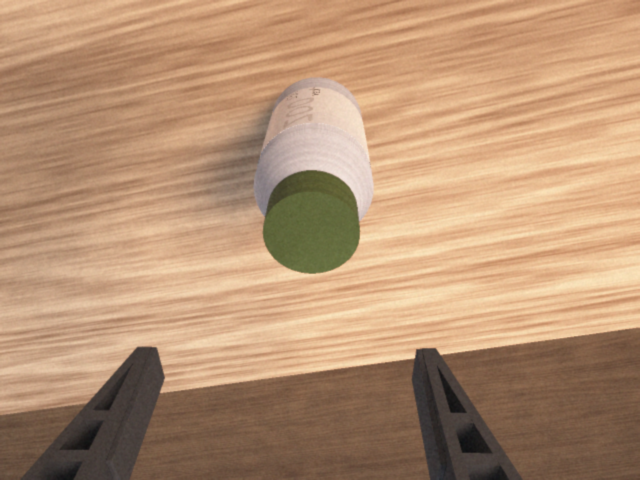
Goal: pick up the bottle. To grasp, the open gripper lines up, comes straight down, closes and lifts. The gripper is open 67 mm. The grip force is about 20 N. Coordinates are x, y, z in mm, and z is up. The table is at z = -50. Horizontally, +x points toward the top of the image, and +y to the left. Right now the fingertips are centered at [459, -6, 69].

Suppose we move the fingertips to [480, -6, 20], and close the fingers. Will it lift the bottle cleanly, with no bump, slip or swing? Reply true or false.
true
